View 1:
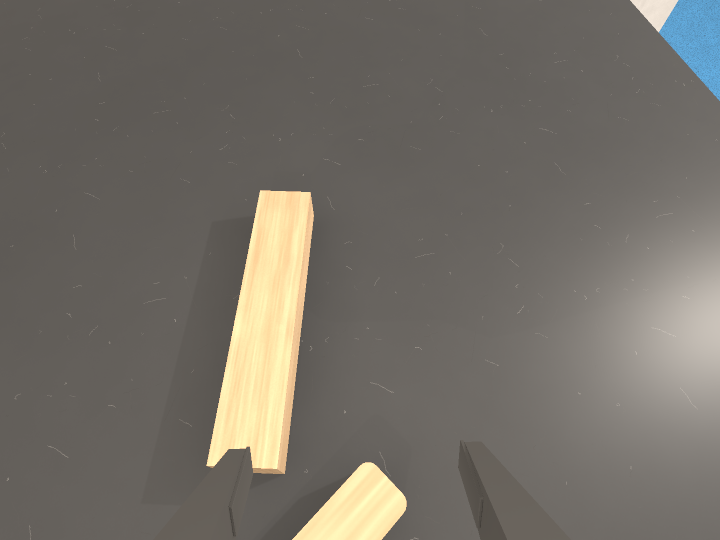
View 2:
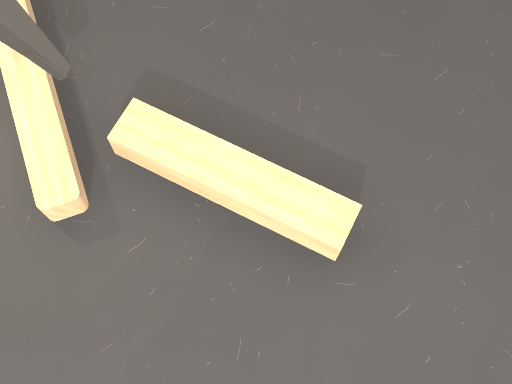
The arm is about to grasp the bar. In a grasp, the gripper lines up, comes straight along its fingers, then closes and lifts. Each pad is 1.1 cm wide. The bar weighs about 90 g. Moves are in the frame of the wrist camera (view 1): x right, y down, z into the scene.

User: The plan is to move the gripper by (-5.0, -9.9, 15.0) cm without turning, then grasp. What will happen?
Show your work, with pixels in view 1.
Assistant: Open fingertips: (232, 213) and (333, 211)
Their height above the table: 2.2 cm
Way in: clear.
The fingers overlap it by 1.3 cm from their tips.
Width at the pads: 3.4 cm
Once gripped, the pads press on it about 5° from head-on.
Weight: about 90 g
Center of mass: (271, 315)
The pads can hold that.
Answer: It's held firmly, and lifts cleanly.

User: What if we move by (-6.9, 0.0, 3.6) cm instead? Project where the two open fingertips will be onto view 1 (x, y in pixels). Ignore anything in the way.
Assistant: (103, 421) and (270, 416)

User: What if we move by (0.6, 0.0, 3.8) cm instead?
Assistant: (288, 419) and (452, 415)
